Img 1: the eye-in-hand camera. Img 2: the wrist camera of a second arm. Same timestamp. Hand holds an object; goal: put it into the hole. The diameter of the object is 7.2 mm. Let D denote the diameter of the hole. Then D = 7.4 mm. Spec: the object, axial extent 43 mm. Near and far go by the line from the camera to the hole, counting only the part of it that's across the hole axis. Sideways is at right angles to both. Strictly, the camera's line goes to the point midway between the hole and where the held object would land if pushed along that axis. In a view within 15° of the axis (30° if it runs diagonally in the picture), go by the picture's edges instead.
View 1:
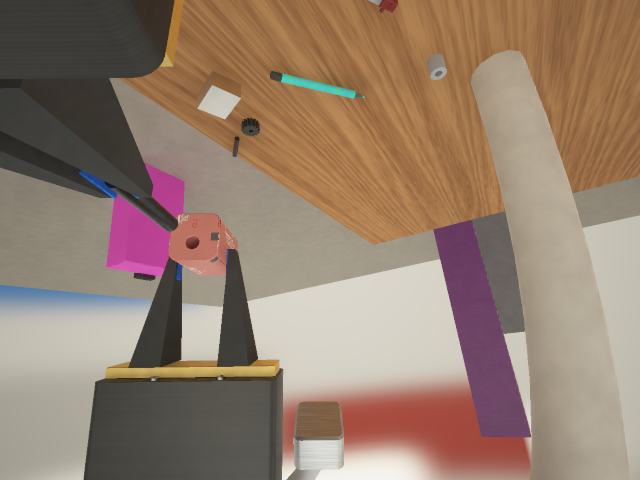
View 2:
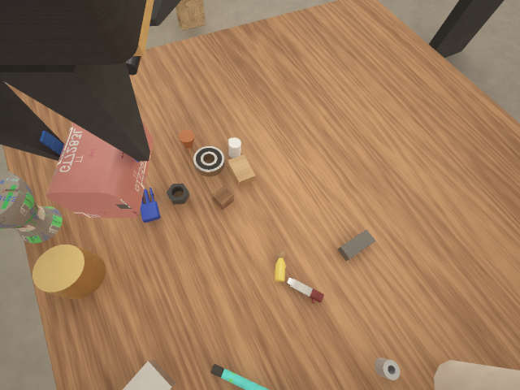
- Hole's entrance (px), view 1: (192, 242)
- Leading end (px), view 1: (170, 224)
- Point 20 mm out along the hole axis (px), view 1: (177, 230)
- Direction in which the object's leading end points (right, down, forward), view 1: [0.00, 0.31, 0.95]
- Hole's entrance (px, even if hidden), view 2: (112, 123)
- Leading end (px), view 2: (129, 69)
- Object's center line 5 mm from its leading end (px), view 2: (131, 62)
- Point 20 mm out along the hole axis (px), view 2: (121, 90)
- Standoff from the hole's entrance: 32.5 mm
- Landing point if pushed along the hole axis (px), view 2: (115, 120)
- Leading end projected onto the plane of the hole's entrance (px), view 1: (196, 245)
